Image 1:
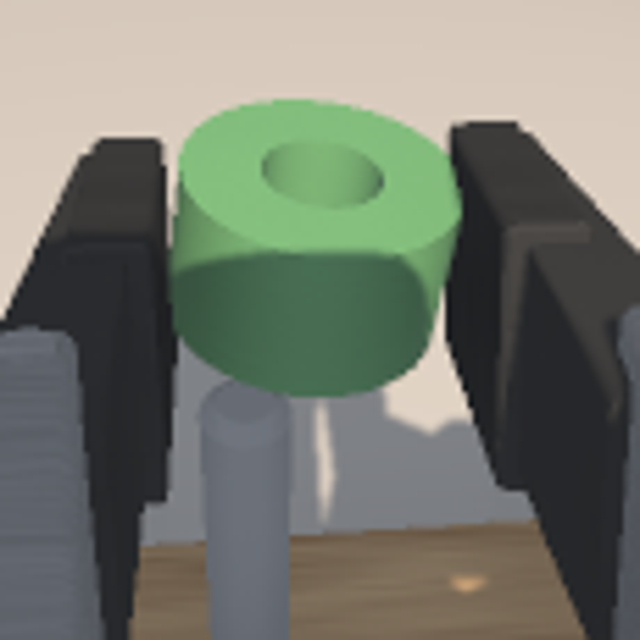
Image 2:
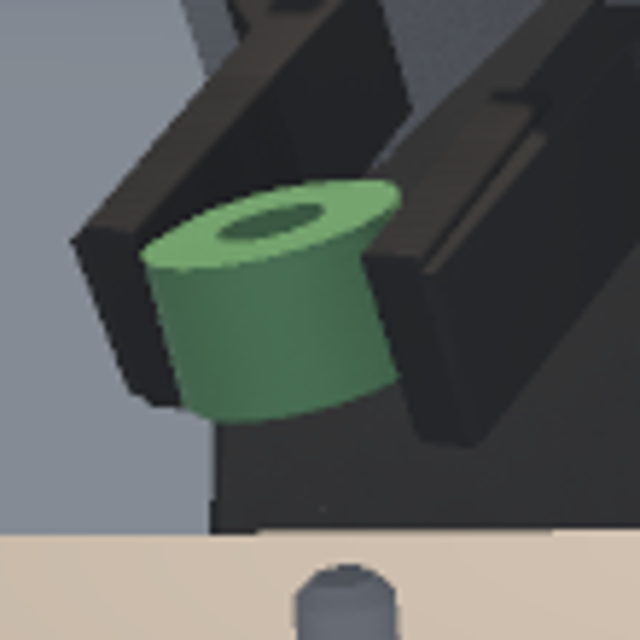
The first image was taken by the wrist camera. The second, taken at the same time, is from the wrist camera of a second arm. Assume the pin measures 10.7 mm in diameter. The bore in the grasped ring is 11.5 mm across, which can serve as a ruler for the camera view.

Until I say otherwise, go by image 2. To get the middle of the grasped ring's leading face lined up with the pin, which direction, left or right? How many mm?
right, 1.4 mm
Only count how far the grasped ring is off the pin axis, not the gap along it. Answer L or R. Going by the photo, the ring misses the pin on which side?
L
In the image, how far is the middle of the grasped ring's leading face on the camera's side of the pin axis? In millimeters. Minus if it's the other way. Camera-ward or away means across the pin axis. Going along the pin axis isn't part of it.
-7.6
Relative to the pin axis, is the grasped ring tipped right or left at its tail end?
left
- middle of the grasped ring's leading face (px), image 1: (299, 309)
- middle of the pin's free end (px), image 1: (245, 401)
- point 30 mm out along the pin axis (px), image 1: (241, 199)
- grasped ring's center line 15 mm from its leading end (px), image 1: (320, 186)
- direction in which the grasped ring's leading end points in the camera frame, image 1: [-0.10, 0.78, 0.62]
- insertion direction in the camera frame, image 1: [0.02, 0.72, 0.70]
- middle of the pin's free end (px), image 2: (342, 576)
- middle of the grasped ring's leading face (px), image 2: (309, 372)
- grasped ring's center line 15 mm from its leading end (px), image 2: (273, 236)
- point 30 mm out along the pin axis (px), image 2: (316, 295)
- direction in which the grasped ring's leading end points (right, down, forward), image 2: [0.24, 0.93, 0.28]
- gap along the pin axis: 19.8 mm
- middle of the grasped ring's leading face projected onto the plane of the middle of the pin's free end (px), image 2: (326, 552)
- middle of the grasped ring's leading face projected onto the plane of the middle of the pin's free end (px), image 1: (296, 436)
